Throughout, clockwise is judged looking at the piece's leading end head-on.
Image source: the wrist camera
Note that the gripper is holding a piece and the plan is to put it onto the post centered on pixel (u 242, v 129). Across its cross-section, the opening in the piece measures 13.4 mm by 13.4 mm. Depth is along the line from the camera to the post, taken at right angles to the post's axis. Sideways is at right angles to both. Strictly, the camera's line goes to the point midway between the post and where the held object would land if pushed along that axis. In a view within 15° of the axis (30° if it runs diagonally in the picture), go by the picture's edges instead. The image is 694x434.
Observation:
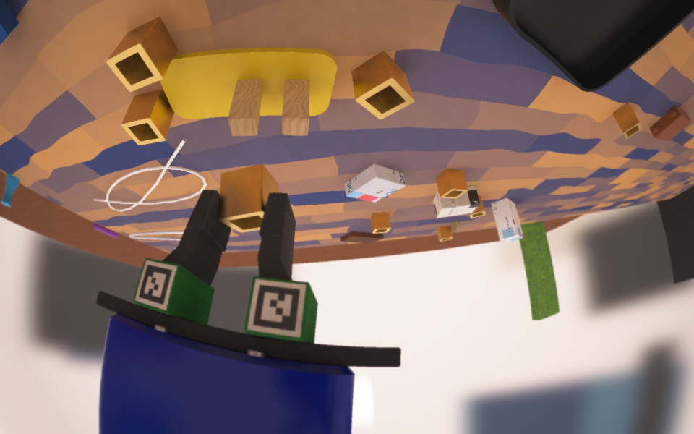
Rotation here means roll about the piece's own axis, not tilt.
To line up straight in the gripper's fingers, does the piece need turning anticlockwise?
Yes
